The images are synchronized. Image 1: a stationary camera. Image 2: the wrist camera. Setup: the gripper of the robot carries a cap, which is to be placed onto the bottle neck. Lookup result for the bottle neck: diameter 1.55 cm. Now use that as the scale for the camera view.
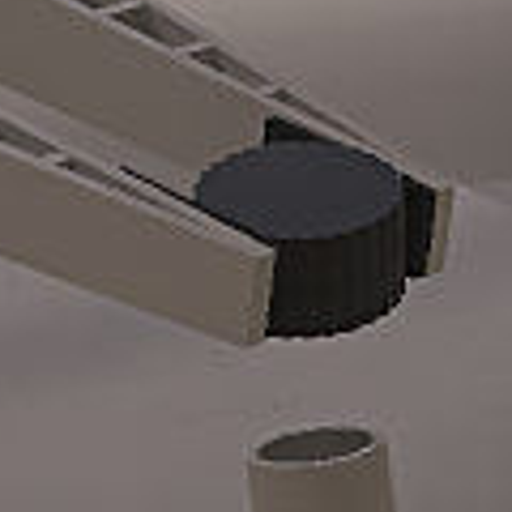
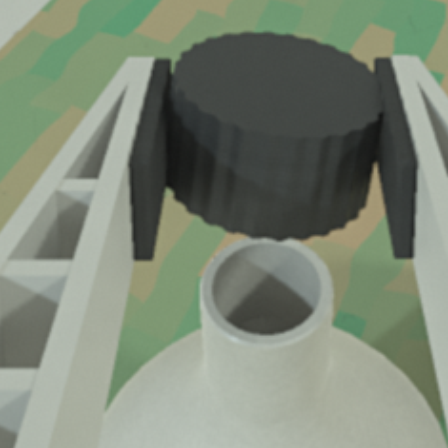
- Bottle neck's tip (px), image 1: (315, 445)
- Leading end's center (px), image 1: (301, 287)
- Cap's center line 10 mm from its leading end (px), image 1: (299, 203)
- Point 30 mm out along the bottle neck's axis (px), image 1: (279, 172)
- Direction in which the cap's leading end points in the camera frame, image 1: [0.01, 0.91, 0.42]
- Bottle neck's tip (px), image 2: (266, 287)
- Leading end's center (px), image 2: (266, 176)
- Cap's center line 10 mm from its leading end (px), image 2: (278, 94)
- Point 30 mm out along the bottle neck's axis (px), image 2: (264, 99)
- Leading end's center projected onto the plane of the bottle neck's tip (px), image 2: (267, 279)
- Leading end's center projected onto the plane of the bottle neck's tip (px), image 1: (322, 446)
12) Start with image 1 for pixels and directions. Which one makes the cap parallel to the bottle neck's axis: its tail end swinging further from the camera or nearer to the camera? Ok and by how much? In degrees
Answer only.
16° further
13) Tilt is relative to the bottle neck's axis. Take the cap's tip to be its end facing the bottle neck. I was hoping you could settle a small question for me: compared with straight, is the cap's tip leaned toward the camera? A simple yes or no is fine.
No
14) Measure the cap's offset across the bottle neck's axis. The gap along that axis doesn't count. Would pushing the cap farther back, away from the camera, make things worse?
No
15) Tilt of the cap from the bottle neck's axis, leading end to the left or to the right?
Left
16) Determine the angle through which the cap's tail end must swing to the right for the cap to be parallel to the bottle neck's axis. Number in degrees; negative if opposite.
-5
